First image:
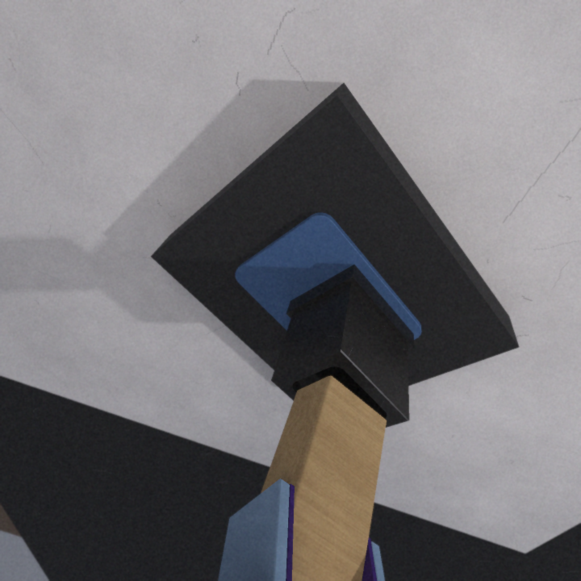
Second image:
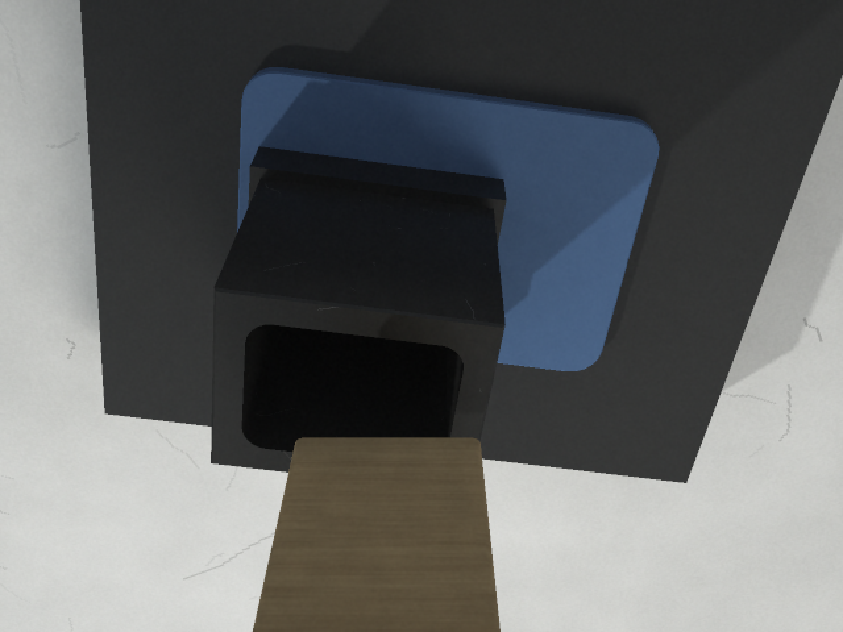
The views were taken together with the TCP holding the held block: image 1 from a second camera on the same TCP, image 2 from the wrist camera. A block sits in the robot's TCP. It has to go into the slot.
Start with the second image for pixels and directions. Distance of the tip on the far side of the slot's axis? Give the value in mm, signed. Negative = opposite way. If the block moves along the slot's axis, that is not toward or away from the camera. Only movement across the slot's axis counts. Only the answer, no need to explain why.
8
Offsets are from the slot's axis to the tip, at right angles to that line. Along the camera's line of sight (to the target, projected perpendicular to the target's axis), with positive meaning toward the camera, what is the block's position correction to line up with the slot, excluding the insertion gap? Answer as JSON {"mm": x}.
{"mm": 8}
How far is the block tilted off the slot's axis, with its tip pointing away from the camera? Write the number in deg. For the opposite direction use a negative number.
7
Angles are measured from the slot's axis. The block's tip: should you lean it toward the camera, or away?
toward
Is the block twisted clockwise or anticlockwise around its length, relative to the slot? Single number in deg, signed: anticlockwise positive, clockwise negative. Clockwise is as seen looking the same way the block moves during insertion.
8
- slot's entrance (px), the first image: [339, 401]
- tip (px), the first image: [341, 404]
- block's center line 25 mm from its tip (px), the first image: [323, 473]
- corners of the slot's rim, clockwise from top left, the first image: [288, 384], [337, 363], [391, 417], [340, 433]
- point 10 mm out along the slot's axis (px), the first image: [336, 423]
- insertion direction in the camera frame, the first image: [0.21, -0.59, 0.78]
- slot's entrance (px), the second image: [349, 399]
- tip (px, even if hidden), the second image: [388, 486]
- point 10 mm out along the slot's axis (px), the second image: [343, 440]
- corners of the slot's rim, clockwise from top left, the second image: [246, 321], [467, 349], [444, 469], [241, 445]
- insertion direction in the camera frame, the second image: [0.02, -0.53, 0.85]
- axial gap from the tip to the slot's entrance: 10 mm
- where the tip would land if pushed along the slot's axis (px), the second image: [392, 444]
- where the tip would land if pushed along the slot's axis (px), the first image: [344, 382]
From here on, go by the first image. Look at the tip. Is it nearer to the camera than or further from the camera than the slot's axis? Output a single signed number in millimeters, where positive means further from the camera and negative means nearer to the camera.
-11
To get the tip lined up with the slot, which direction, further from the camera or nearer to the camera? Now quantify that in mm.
11 mm further
